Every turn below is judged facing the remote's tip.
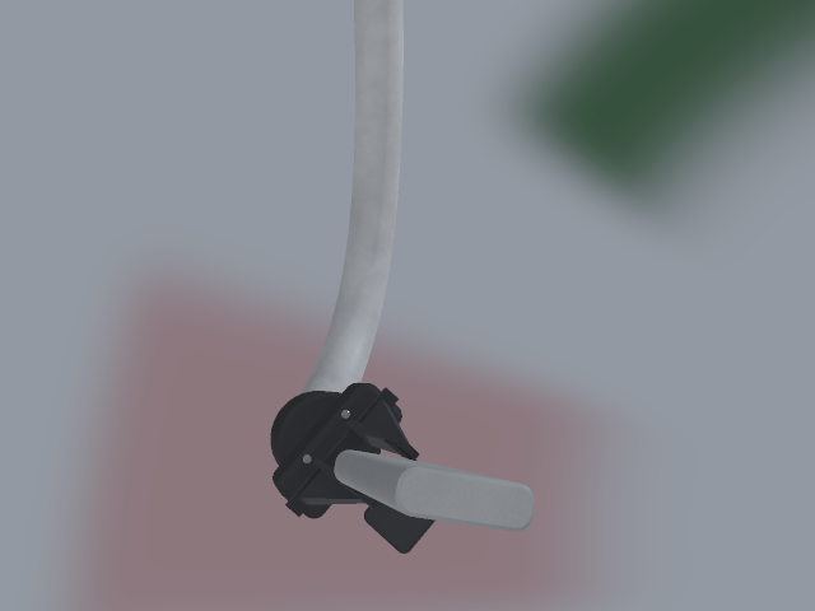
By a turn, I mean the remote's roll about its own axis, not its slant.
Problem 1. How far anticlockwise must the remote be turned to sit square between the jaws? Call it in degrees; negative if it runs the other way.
-31
